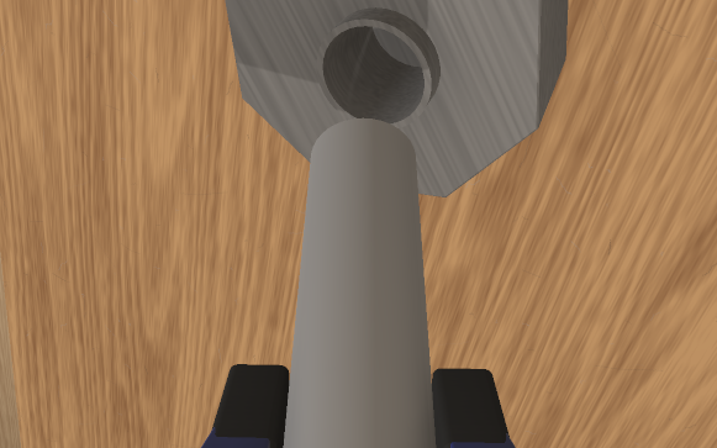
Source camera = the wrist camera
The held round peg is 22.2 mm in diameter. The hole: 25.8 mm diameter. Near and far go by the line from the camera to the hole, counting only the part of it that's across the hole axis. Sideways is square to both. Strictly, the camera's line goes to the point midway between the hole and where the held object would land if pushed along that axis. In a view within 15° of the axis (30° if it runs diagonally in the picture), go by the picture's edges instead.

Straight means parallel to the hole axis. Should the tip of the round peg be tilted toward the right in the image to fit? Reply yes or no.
yes
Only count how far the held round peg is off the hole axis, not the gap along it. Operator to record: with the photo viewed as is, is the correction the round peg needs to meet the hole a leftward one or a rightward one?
Leftward
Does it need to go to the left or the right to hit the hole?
left
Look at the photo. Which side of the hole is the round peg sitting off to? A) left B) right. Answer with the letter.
B
